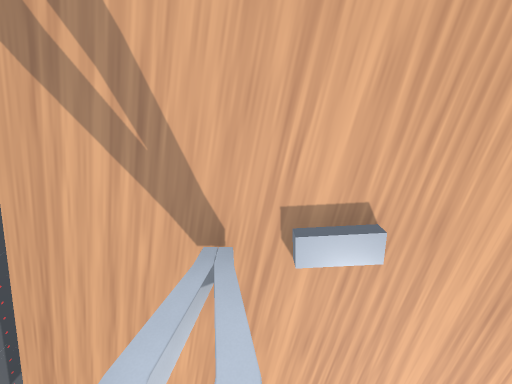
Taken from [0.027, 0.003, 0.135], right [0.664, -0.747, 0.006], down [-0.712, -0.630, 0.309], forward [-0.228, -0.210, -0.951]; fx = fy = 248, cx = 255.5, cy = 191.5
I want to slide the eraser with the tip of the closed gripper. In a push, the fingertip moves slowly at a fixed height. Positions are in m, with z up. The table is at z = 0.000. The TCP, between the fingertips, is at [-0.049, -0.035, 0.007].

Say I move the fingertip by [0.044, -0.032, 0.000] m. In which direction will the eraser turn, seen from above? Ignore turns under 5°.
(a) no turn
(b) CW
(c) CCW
b

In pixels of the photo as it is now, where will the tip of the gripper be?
[308, 238]

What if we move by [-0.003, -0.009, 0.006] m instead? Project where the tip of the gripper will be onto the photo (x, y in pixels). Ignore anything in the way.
[225, 274]
